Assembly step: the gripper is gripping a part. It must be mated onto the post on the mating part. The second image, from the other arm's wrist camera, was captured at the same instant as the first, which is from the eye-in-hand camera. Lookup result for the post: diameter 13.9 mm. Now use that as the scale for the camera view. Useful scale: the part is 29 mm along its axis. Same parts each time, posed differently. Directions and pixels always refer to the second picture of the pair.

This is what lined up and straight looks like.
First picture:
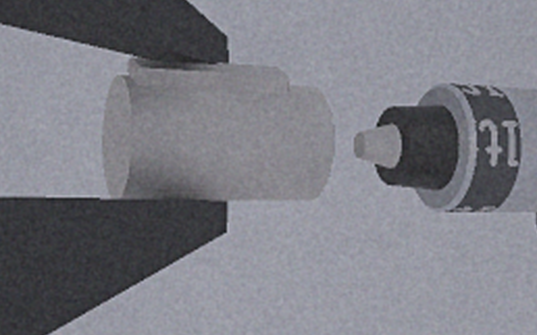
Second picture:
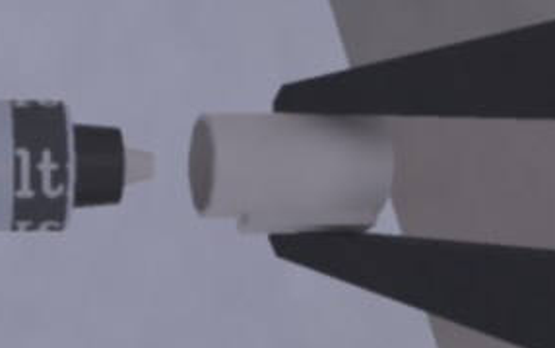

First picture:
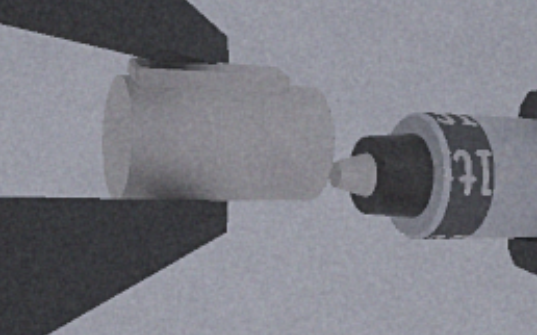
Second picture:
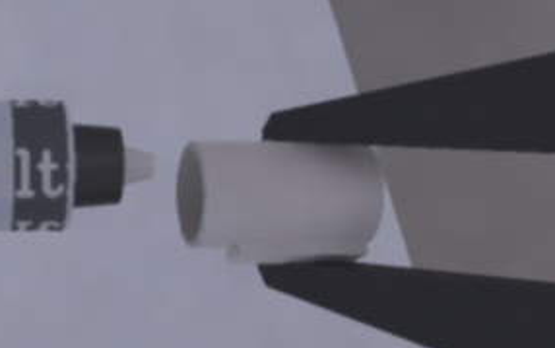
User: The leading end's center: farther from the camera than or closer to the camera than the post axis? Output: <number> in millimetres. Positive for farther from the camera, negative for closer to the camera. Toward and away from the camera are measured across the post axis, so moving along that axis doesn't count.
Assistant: -2.6
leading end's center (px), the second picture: (189,195)
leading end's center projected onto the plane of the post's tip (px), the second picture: (155,195)

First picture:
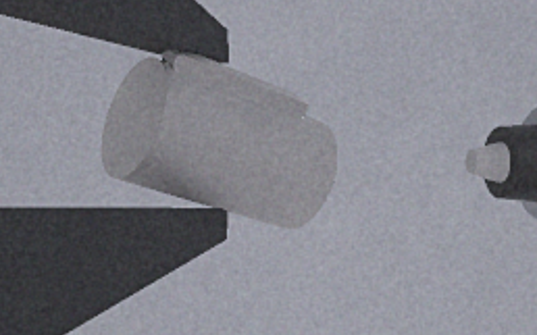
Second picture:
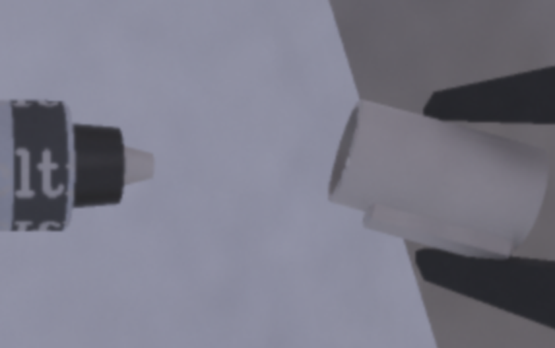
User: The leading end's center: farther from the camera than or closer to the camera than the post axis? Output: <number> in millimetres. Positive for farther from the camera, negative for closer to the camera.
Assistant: -3.6
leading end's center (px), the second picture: (343,150)
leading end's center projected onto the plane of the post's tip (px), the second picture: (156,150)

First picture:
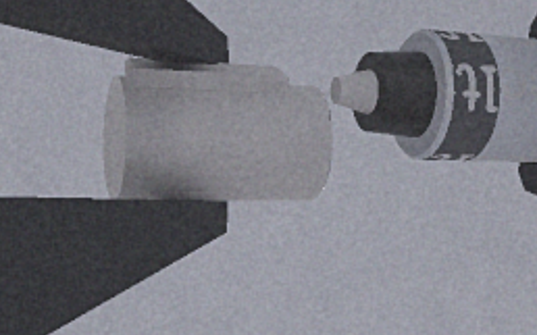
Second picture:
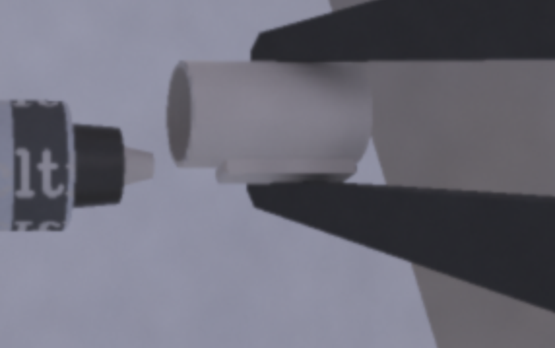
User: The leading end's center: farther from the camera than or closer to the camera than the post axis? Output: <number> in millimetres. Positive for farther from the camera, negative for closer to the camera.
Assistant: -1.0
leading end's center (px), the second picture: (178,114)
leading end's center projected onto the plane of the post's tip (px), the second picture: (153,114)

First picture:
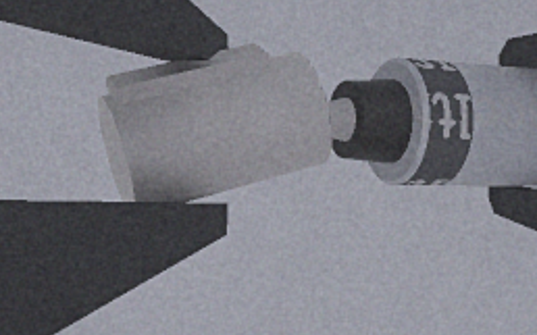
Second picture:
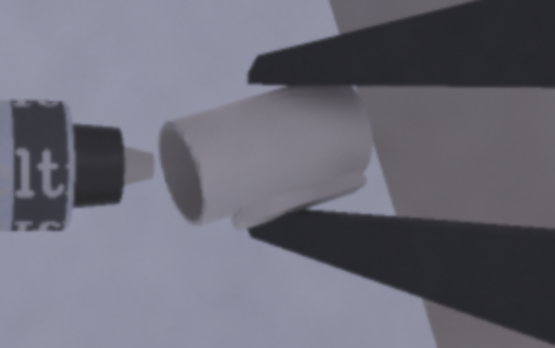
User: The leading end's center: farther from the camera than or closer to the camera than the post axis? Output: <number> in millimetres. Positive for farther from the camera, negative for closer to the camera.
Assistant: -5.4
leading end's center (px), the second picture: (180,175)
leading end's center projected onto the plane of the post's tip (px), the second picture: (158,175)
